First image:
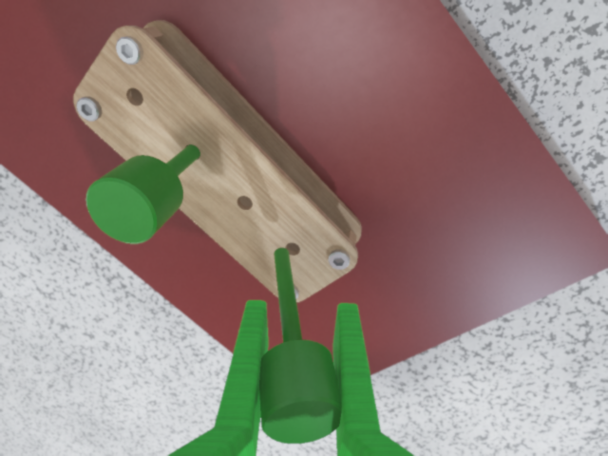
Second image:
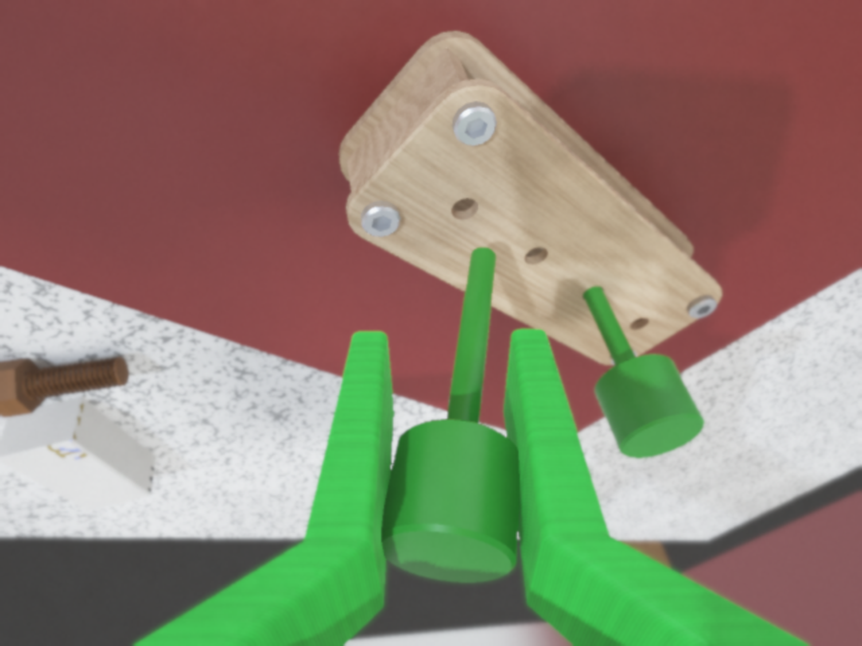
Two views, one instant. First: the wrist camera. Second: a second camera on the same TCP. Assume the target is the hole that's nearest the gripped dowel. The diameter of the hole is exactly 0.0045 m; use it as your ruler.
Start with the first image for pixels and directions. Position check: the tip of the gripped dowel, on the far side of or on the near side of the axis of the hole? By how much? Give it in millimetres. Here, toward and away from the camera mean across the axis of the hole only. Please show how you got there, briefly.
The first image: tip at (281, 253), hole at (292, 249)
The second image: tip at (483, 256), hole at (464, 209)
Let g be the gap along the axis, d the offset away from the first image's camera, and s the offset to the right in the first image
s ≈ -2.5 mm
In the first image it looks 2.2 mm out along the axis: 0.6 g + 0.8 d + 0.01 s = 2.2
In the second image it looks 8.0 mm out along the axis: 0.67 g - 0.62 d - 0.41 s = 8.0
Solving: g = 7.7 mm, d = -3.0 mm
So: Near side, 3.0 mm
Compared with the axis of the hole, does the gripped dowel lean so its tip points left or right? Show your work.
Tip at (281, 253)
30 mm back along its center line: (293, 342)
If it were straight, that would be at (246, 334)
The difference has a component of 45.7 px right
At about 4.75 px/mm, that's 45.7 / 4.75 = 9.6 mm
Its tail end leans asin(9.6 / 30) = 19° that way, so its tip points left
So: Left
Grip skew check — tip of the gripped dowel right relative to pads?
No
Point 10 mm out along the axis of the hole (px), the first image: (284, 269)
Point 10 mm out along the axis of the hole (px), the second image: (478, 251)
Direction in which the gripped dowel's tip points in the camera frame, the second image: [0.13, -0.73, 0.66]
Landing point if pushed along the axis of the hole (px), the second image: (472, 224)
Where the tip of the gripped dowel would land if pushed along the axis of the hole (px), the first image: (287, 238)
